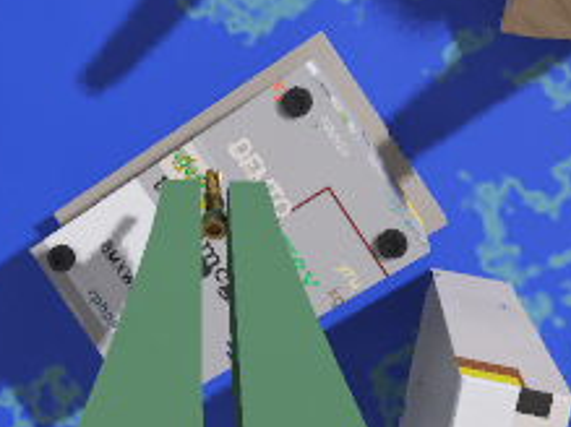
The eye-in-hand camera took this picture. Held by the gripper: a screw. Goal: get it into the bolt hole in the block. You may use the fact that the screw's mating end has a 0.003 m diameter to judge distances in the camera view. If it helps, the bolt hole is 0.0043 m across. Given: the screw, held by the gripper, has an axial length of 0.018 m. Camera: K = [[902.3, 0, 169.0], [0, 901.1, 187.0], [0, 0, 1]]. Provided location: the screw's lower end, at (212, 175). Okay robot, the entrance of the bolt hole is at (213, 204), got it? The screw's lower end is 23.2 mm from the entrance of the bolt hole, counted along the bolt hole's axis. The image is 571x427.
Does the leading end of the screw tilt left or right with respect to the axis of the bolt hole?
Left
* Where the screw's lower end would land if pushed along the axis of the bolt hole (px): (230, 157)
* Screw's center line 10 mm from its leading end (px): (213, 204)
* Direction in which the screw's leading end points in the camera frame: [0.03, -0.52, 0.85]
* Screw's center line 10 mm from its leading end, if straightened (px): (202, 184)
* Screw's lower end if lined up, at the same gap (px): (192, 228)
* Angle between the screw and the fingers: 0°
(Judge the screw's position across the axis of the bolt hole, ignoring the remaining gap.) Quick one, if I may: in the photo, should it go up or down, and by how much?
Down, 10.2 mm
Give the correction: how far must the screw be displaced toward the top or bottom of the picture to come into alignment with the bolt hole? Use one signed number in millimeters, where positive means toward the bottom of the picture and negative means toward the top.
+10.2 mm
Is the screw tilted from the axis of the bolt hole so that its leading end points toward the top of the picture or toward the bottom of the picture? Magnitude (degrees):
Up, 21°
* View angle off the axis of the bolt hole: 14°
